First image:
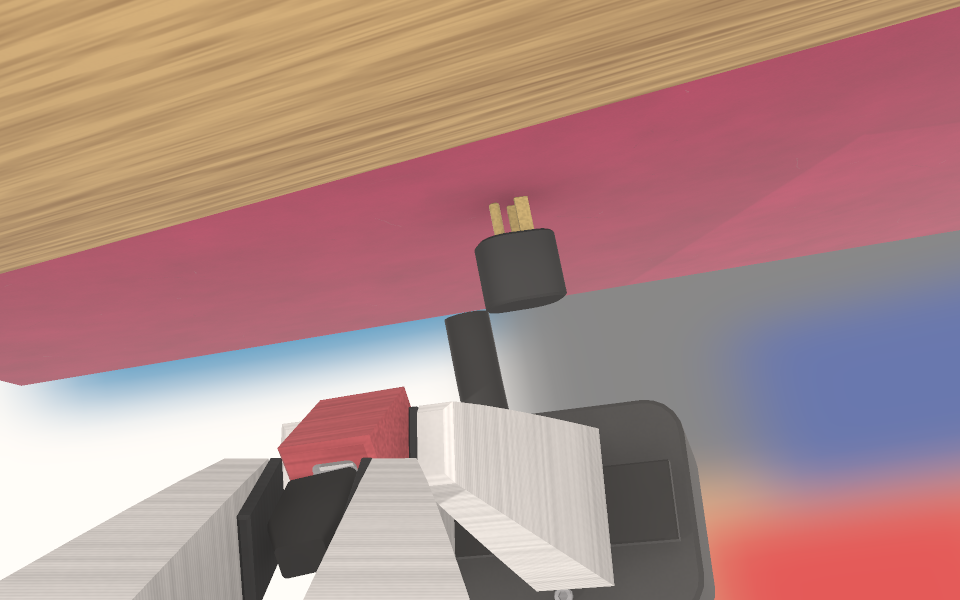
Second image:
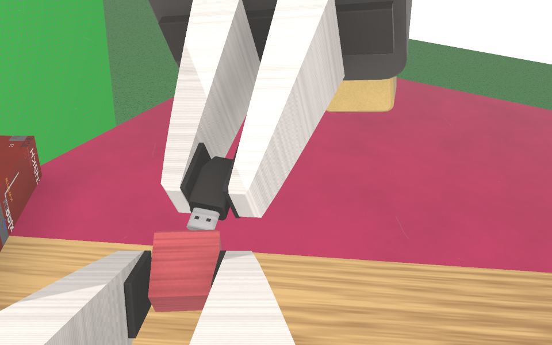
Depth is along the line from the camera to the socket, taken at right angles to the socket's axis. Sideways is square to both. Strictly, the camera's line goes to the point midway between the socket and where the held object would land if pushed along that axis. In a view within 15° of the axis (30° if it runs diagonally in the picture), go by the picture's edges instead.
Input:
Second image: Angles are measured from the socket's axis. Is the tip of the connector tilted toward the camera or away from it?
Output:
toward
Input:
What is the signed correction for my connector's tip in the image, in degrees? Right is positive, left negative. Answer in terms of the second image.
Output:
16°
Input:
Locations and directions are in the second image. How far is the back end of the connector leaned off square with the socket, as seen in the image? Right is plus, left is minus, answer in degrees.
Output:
16°
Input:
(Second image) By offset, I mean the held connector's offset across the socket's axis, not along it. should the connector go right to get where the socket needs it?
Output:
no
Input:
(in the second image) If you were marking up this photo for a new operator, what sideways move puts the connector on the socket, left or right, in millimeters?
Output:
Left, 2 mm
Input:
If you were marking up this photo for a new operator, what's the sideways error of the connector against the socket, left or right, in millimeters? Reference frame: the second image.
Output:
Right, 2 mm
